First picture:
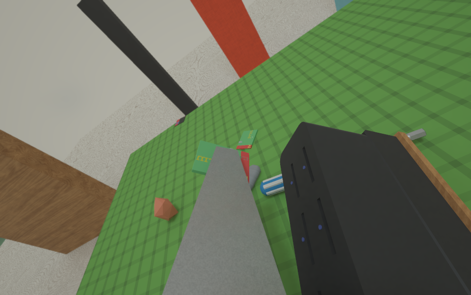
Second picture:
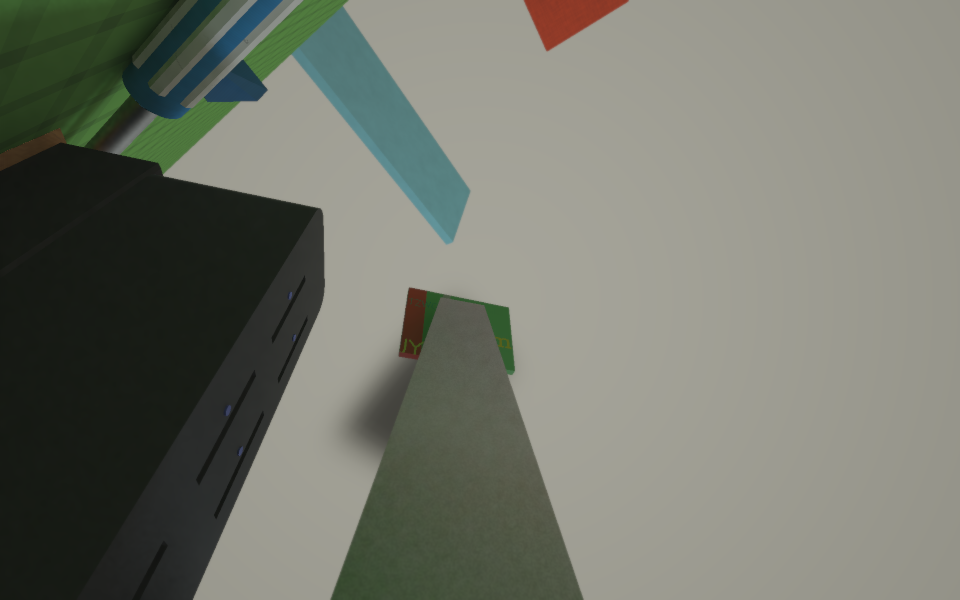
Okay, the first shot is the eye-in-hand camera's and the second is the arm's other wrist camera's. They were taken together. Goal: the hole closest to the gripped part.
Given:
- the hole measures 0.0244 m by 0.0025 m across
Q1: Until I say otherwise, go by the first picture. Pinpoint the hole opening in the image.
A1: x=294, y=179

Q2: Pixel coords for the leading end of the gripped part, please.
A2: x=248, y=168

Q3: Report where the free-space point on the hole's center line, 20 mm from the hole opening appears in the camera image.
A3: x=264, y=174

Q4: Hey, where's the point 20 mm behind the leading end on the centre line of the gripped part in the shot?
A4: x=216, y=159

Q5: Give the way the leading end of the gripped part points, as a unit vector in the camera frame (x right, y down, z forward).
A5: [0.95, 0.26, 0.17]

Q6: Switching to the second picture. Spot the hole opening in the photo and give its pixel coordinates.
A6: x=290, y=306

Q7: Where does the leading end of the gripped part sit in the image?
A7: x=403, y=319

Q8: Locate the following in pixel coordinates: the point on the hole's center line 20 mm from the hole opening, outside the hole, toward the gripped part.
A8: x=367, y=319

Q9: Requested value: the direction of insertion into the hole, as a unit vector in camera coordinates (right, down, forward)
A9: [-0.97, -0.18, -0.15]

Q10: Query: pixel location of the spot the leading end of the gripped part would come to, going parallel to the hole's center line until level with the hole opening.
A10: x=293, y=300

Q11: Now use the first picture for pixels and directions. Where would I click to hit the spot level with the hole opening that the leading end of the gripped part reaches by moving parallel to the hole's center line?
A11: x=294, y=175

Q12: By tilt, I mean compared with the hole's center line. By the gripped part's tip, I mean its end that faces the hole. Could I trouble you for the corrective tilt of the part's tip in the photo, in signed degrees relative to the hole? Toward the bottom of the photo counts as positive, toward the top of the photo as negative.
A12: -4°

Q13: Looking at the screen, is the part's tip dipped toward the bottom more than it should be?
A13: Yes

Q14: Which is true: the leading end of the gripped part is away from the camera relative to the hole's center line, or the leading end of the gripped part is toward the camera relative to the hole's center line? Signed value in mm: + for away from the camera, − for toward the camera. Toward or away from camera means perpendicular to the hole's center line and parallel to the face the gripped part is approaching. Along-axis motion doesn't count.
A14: +1.5

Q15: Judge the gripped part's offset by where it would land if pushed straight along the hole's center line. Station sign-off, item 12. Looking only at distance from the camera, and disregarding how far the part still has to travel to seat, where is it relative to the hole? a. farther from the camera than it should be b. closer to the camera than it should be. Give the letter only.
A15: a

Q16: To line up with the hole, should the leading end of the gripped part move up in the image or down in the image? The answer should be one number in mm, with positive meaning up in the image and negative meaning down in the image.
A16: -2.0

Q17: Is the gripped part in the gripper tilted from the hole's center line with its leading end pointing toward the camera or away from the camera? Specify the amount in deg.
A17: Away, 1°

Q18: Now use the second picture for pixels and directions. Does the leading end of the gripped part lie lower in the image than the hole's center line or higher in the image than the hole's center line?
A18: Higher

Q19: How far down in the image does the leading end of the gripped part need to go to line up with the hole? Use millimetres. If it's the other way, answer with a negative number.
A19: +1.7
